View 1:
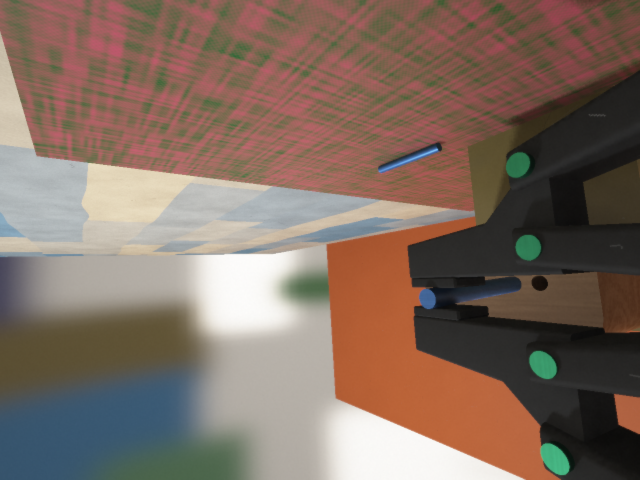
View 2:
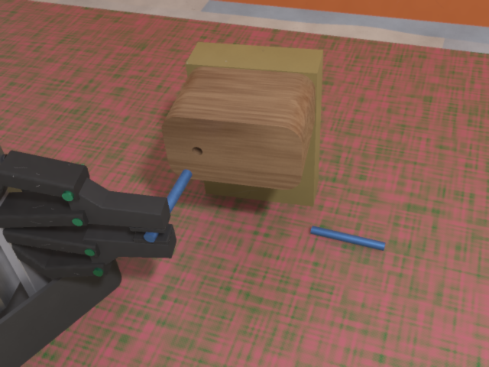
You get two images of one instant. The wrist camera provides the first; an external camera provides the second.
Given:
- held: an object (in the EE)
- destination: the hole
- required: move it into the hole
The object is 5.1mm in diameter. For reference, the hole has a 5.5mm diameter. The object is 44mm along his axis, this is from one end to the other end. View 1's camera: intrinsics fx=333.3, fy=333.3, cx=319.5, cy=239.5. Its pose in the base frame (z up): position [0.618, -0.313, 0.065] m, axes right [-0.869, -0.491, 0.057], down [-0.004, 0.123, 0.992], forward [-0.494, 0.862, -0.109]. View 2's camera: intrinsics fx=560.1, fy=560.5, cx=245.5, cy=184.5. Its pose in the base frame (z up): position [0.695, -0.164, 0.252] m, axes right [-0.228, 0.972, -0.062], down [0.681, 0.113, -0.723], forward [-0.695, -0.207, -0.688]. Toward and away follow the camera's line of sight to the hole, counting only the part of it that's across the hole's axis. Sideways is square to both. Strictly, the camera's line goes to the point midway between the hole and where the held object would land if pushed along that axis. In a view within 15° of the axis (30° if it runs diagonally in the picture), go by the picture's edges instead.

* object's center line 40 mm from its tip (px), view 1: (436, 297)
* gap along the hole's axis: 1.61 cm
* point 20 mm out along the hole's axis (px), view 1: (505, 286)
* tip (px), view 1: (513, 284)
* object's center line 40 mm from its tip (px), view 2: (152, 232)
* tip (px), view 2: (187, 173)
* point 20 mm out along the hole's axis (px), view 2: (185, 177)

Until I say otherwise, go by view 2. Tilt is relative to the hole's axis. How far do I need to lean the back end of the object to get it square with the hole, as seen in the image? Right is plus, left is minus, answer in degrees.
5°

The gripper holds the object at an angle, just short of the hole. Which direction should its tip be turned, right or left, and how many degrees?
Left, 5 degrees
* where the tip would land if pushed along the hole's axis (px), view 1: (540, 281)
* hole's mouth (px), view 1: (539, 283)
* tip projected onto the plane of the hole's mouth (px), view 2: (196, 152)
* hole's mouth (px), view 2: (197, 151)

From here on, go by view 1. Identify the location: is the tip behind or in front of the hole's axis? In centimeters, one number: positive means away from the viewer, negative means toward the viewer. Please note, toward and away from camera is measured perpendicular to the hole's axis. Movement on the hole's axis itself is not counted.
-0.03
